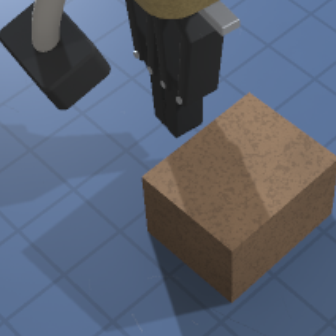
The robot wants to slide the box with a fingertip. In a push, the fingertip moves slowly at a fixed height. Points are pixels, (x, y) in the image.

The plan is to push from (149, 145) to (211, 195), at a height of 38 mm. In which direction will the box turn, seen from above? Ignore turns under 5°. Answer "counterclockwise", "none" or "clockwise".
counterclockwise
